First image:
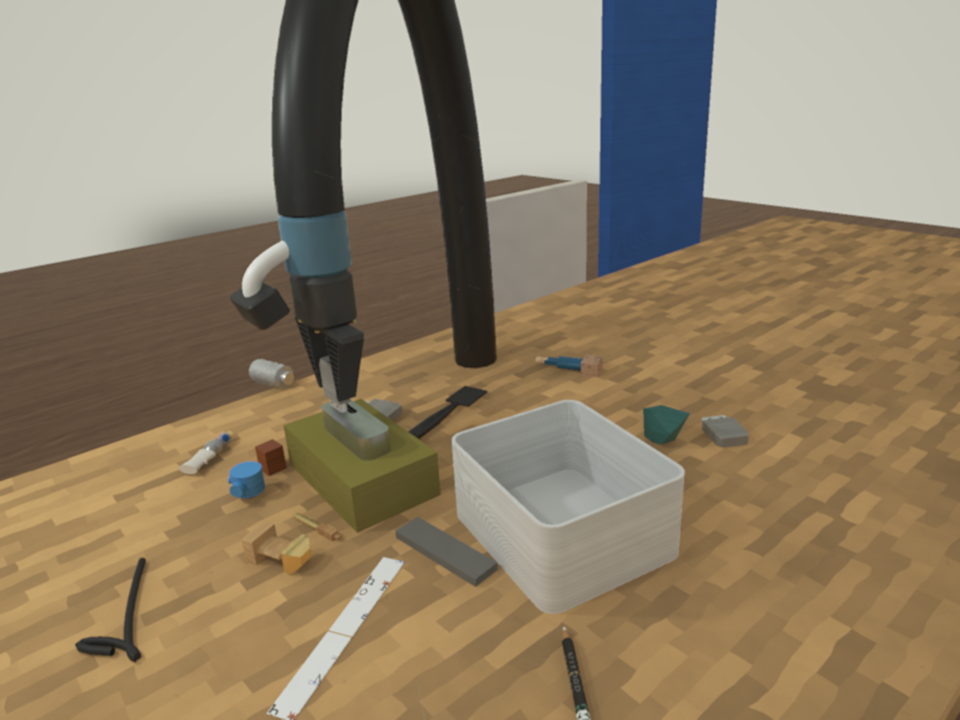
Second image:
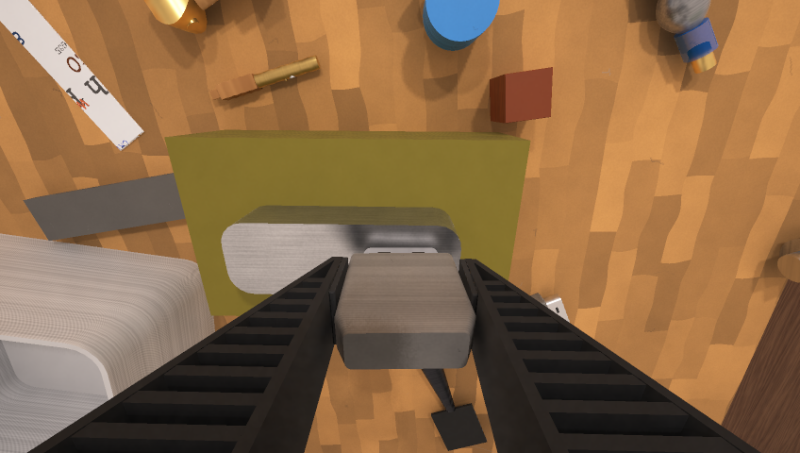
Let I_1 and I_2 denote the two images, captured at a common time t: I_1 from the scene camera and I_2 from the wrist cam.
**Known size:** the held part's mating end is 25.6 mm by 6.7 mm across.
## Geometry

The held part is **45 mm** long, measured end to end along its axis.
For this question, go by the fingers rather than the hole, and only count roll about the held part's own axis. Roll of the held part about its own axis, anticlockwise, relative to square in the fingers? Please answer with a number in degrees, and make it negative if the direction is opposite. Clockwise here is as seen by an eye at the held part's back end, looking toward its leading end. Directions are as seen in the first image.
0

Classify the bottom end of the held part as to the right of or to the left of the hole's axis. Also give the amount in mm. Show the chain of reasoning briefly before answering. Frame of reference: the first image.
Leading end at (338, 407), hole at (348, 408)
Gap along the axis ≈ 2.4 mm
Pushed straight in, it lands at (339, 410)
Its miss has a component of 9.5 px to the left
Scale that way ≈ 1.14 px/mm
Offset = 9.5 / 1.14 = 8.3 mm
Final answer: 8.3 mm left

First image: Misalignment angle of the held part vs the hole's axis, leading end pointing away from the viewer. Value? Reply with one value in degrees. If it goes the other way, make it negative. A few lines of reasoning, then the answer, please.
If it were straight, the held part would be seen about 64° from end-on
It's seen about 66° from end-on
Its back end leans 66 - 64 = 2° away from the viewer, so its leading end points toward the viewer
Final answer: -2

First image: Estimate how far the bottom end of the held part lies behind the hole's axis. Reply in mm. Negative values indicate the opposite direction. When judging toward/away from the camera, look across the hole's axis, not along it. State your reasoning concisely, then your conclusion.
The first image: leading end at (338, 407), hole at (348, 408)
The second image: leading end at (400, 256), hole at (394, 273)
Let g be the gap along the axis, d the offset away from the first image's camera, and s the offset to the right in the first image
s ≈ -8.3 mm
In the first image it looks 1.6 mm out along the axis: 0.9 g + 0.44 d = 1.6
In the second image it looks 1.6 mm across the axis (right is positive): 0.94 d - 0.34 s = 1.6
Solving: g = 2.4 mm, d = -1.3 mm
Final answer: -1.3
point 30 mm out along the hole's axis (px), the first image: (344, 377)
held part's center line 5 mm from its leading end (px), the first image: (338, 402)
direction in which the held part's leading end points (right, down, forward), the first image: [0.07, 0.93, 0.35]
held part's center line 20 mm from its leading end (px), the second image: (402, 287)
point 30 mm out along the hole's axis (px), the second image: (391, 327)
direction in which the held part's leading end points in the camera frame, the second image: [-0.02, -0.37, 0.93]
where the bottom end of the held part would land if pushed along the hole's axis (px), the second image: (400, 253)

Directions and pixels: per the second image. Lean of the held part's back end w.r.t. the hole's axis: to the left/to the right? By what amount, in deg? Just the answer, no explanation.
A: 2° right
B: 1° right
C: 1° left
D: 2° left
A
